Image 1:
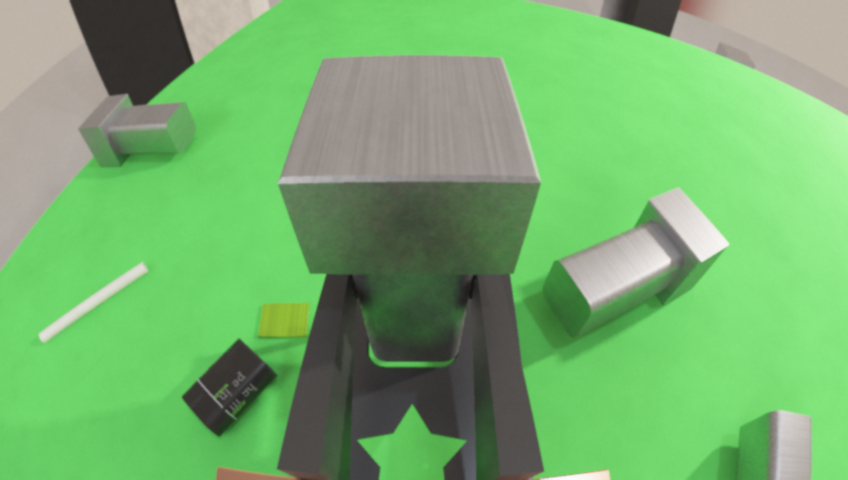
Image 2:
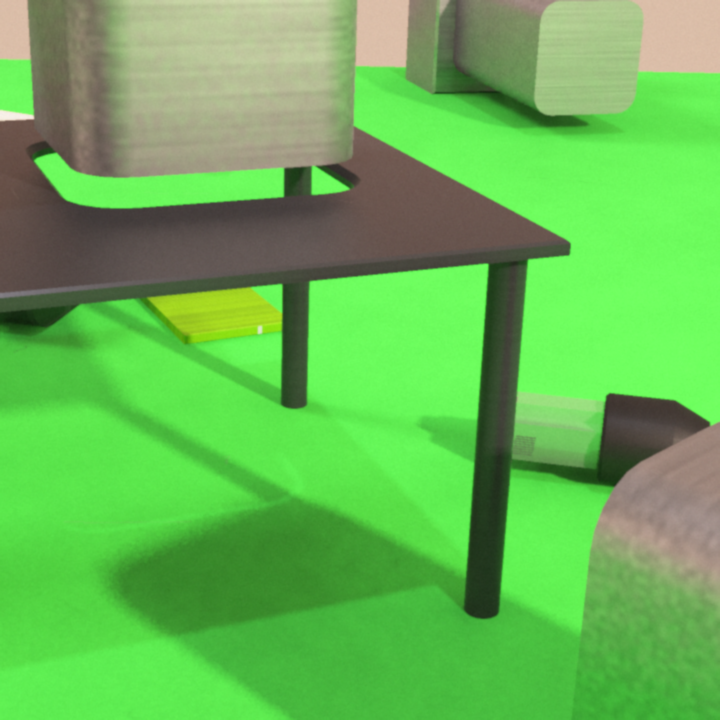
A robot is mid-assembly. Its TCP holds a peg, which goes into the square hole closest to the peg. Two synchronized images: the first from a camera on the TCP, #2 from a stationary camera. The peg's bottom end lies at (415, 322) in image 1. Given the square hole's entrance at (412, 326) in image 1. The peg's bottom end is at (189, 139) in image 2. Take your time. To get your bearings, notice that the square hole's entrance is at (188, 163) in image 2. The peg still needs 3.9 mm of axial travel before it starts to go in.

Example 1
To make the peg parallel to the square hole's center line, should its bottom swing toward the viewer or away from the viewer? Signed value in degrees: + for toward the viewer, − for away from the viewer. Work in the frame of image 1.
0.0
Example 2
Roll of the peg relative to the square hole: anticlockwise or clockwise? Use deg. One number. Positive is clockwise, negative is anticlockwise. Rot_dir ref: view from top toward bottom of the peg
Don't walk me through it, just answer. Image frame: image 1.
0.0
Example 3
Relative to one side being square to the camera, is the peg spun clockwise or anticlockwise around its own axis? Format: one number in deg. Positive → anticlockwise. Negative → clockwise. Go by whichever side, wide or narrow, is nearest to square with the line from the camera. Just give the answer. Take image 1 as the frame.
-1.6
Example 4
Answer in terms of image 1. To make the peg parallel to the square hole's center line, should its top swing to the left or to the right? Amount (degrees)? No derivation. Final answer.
0.0°
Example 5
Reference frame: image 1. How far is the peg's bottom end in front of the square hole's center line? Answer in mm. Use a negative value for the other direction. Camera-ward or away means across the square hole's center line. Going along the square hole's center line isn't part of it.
0.3
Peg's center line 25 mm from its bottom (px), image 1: (414, 295)
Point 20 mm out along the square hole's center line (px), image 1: (412, 305)
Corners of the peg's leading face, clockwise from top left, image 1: (375, 286), (455, 286), (459, 361), (370, 361)
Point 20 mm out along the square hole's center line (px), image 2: (186, 23)
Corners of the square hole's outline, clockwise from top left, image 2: (23, 141), (273, 127), (371, 188), (79, 209)
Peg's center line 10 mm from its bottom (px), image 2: (188, 68)
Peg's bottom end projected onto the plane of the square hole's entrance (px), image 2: (189, 165)
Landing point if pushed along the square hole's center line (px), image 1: (415, 326)
